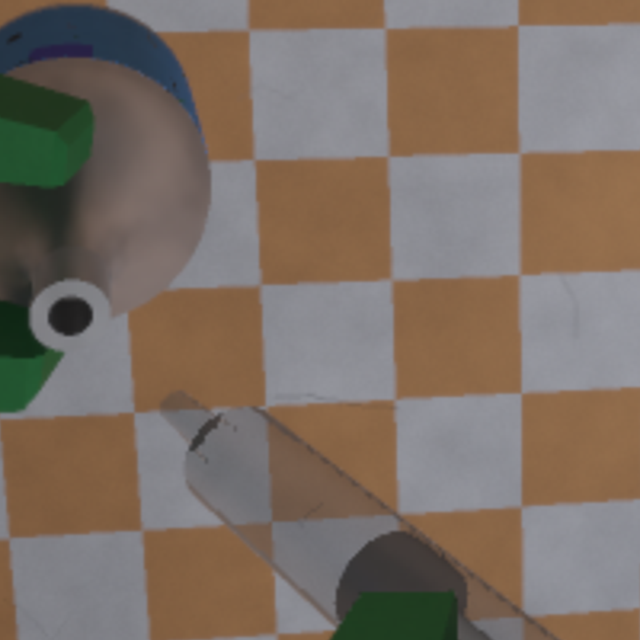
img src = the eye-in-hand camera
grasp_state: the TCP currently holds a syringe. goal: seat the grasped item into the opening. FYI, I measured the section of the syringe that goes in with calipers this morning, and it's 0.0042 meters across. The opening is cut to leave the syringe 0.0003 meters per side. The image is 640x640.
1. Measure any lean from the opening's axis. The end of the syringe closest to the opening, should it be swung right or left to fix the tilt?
It should be swung right.
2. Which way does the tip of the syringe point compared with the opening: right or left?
Left
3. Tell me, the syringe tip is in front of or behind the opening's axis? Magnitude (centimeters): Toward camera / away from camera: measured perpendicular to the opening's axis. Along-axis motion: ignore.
behind, 0.50 cm
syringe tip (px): (174, 405)
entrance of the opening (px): (70, 316)
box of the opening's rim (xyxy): [47, 296, 92, 335]
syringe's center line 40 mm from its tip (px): (367, 569)
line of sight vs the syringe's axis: 34 degrees
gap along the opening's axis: 1.66 cm
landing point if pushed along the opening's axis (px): (167, 346)
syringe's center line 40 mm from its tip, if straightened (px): (199, 606)
